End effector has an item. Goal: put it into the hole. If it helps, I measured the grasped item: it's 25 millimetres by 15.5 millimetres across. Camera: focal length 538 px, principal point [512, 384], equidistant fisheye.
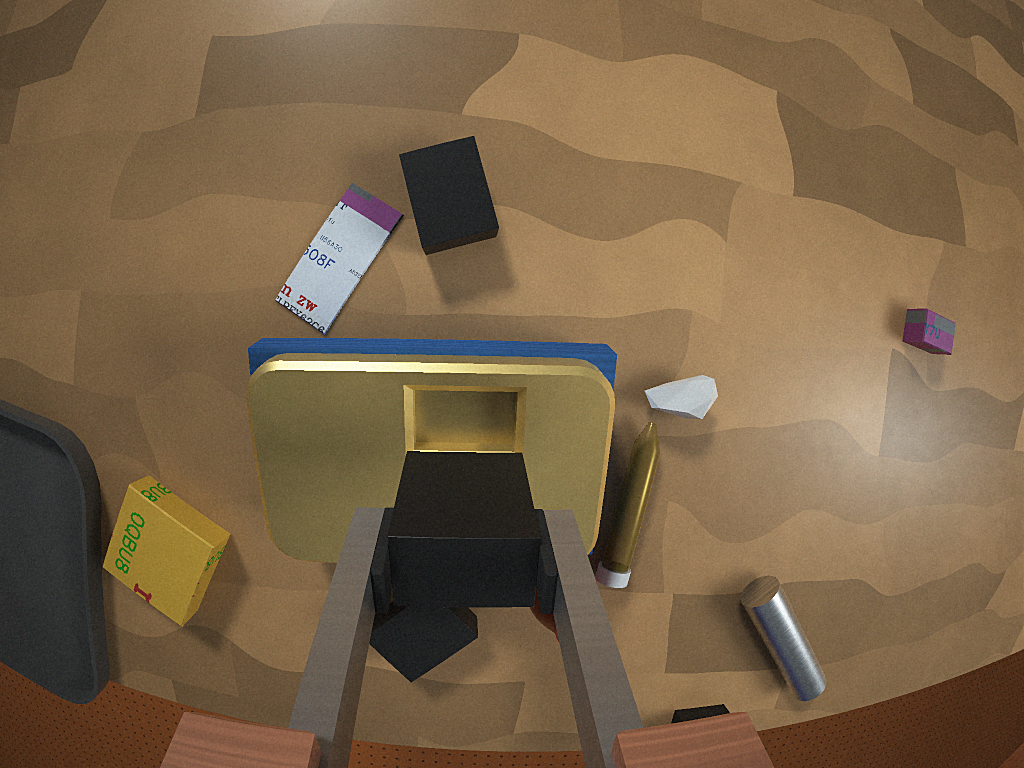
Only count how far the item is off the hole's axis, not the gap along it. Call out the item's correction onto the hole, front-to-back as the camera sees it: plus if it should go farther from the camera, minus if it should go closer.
-6.4 mm

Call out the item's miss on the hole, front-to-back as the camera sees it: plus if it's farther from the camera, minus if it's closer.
+6.4 mm

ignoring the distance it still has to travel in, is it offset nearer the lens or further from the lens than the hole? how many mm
further from the lens, 6.4 mm
